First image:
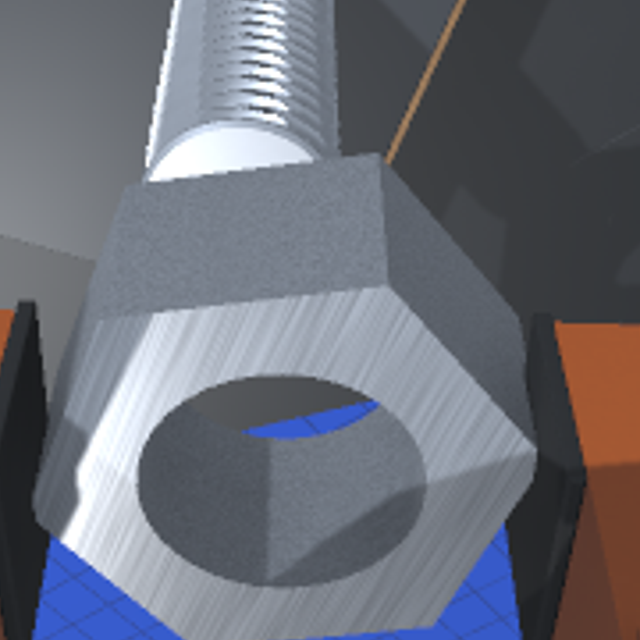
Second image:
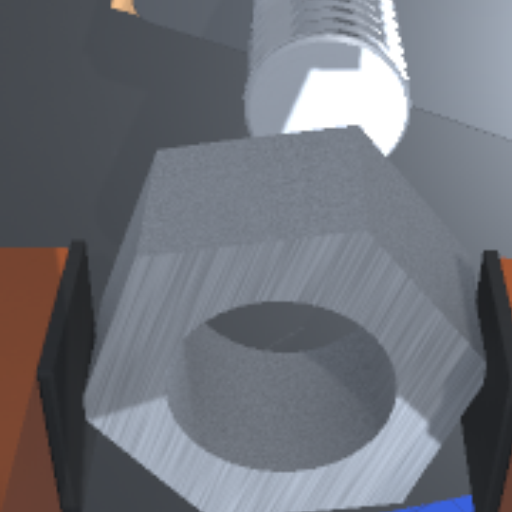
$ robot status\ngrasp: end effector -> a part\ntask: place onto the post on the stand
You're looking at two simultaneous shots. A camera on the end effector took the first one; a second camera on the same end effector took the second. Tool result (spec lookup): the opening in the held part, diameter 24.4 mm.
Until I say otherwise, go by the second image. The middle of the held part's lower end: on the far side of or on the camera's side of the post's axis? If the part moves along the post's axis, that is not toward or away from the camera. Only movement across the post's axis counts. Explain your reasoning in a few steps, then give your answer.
The second image: leading end at [283, 274], post at [327, 111]
The first image: leading end at [284, 341], post at [239, 211]
Let g be the gap along the axis, d the offset away from the second image's camera, and s the offset to the right in the second image
s ≈ -5.7 mm
In the second image it looks 19.0 mm out along the axis: 0.48 g + 0.87 d + 0.03 s = 19.0
In the first image it looks 11.9 mm out along the axis: 0.53 g - 0.84 d + 0.08 s = 11.9
Solving: g = 31.1 mm, d = 4.9 mm
Answer: Far side
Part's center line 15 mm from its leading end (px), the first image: [282, 445]
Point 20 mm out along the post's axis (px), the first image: [231, 313]
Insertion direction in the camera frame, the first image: [-0.01, -0.64, 0.77]
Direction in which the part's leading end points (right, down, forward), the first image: [-0.01, -0.64, 0.77]
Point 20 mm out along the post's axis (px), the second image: [330, 189]
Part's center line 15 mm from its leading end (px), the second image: [281, 358]
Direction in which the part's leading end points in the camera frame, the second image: [-0.01, -0.64, 0.77]
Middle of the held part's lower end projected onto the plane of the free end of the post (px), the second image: [286, 141]
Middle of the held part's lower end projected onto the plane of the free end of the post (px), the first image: [288, 174]
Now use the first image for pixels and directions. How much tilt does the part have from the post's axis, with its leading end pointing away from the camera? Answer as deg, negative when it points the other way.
0
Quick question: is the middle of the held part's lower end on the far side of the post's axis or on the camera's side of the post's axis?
Camera's side
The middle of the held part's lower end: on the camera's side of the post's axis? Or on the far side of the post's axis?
Camera's side
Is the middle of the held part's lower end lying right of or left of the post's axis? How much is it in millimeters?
5.3 mm right
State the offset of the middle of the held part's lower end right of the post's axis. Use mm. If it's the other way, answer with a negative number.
+5.3
